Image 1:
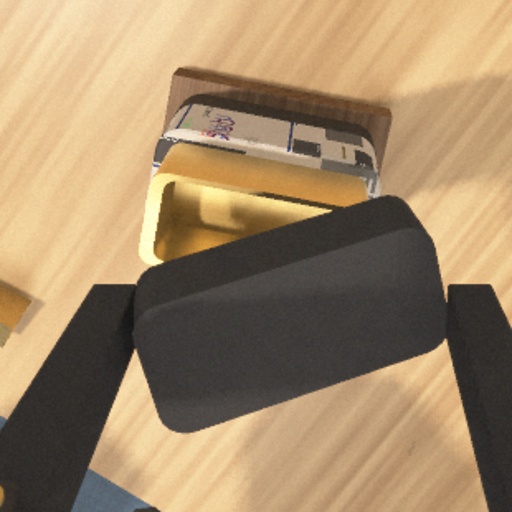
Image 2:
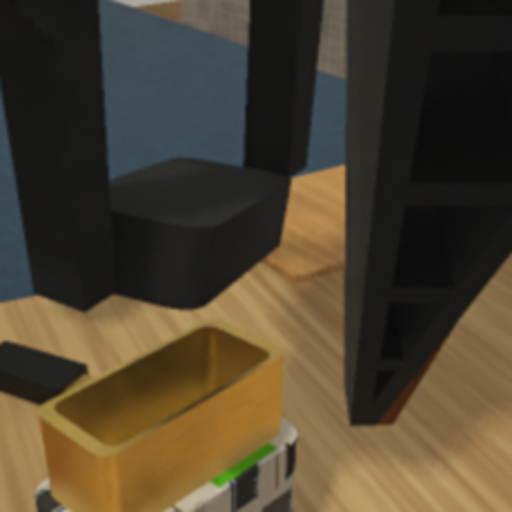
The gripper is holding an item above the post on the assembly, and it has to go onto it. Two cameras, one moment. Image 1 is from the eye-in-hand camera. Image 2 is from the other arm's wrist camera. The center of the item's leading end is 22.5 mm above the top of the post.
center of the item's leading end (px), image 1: [286, 288]
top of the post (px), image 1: [255, 237]
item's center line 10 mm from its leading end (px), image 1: [295, 319]
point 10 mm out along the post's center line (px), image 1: [250, 259]
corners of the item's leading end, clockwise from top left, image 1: [127, 272], [406, 187], [429, 302], [166, 389]
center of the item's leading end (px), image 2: [181, 258]
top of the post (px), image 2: [165, 379]
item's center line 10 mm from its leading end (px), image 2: [188, 205]
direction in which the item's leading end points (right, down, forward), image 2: [-0.10, 0.90, 0.43]
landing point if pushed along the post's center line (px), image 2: [186, 360]
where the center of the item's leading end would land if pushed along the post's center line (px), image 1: [291, 235]

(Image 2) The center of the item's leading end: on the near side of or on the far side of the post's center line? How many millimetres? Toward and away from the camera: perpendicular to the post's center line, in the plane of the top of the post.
far side, 7 mm

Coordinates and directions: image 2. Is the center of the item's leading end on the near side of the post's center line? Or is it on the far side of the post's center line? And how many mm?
far side, 7 mm

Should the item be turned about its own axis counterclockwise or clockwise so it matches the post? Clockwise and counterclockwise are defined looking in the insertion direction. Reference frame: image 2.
clockwise

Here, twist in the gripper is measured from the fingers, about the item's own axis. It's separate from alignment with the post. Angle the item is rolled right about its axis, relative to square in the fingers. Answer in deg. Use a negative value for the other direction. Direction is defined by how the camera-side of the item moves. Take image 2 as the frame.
12

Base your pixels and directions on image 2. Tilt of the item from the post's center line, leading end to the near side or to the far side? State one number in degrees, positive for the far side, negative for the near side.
-8

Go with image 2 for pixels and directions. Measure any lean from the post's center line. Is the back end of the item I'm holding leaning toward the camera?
No.

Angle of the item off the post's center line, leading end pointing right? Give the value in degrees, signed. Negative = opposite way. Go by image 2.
-9

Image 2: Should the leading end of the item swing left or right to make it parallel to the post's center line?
right
